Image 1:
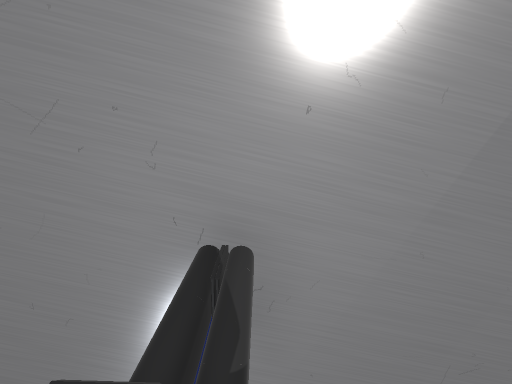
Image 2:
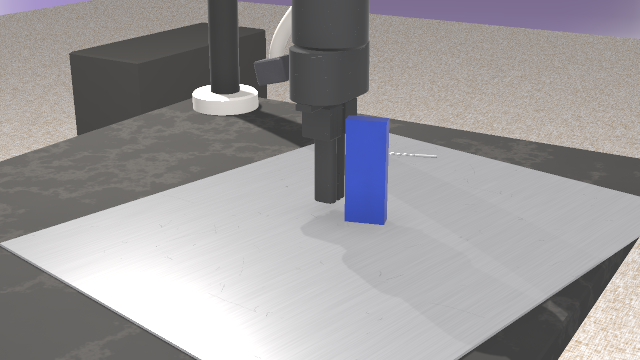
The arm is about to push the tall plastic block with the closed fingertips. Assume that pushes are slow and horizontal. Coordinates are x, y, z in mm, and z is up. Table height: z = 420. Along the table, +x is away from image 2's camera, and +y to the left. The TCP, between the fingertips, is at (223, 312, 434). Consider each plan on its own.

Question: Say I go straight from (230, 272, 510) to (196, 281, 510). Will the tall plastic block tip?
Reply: Yes

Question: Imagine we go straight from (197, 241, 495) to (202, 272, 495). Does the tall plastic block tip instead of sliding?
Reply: Yes.

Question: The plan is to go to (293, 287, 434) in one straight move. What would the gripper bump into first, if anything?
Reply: Nothing

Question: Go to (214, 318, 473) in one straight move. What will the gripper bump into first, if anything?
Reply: Nothing

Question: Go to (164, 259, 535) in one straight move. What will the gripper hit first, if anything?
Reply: The tall plastic block
